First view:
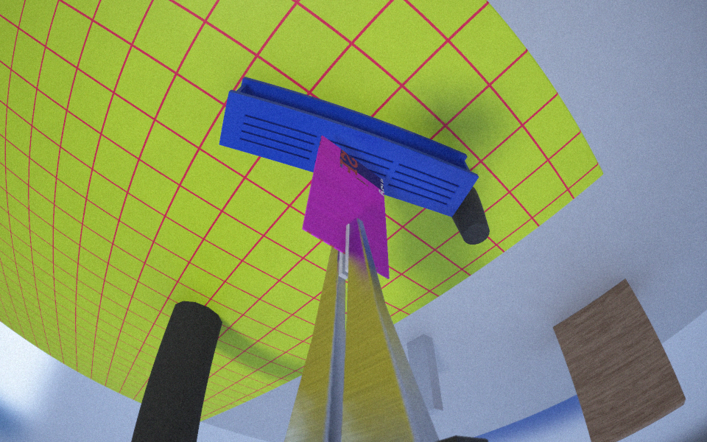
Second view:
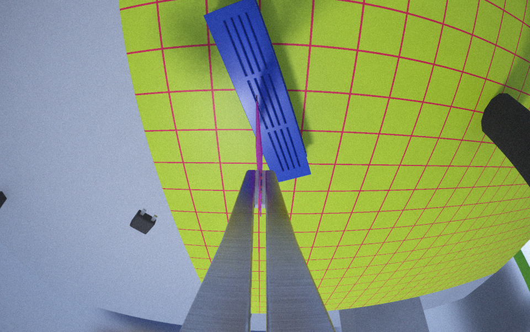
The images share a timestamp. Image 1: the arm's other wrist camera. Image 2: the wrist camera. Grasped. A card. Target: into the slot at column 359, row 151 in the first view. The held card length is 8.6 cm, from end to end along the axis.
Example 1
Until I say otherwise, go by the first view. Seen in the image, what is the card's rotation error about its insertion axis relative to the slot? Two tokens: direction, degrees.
clockwise 20.1

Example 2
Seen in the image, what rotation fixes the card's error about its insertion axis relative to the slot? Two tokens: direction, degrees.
anticlockwise 20.1

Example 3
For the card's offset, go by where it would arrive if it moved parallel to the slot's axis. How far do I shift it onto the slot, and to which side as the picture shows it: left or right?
4.1 mm to the right

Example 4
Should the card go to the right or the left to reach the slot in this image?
The right

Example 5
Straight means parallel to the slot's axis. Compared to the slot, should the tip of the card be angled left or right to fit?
Left.

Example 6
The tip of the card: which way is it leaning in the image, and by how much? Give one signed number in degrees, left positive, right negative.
-1.6°

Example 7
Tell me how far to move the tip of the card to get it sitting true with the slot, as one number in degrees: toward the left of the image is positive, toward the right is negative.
1.6°

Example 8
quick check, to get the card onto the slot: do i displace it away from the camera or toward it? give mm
away from the camera, 5.3 mm

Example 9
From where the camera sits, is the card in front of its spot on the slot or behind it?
in front

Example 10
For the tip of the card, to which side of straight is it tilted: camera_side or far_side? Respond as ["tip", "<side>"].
["tip", "camera_side"]
